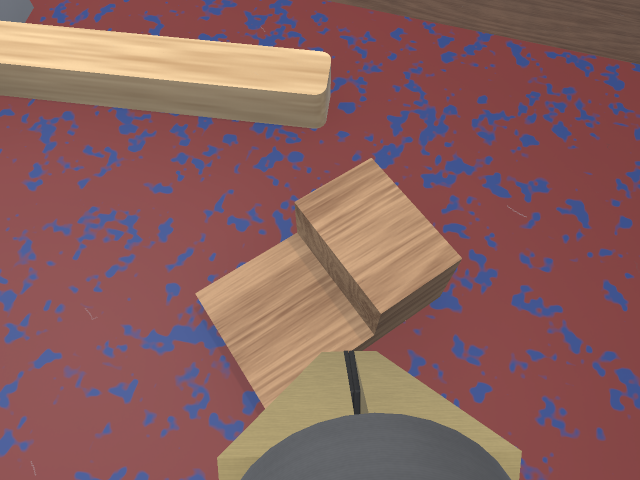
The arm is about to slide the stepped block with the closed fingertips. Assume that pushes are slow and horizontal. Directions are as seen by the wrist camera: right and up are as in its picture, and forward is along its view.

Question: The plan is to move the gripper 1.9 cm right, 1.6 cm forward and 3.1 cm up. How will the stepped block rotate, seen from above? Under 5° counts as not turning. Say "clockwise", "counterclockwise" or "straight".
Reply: counterclockwise

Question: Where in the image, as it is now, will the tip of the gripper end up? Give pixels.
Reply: [396, 272]

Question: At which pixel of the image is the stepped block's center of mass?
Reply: [342, 274]
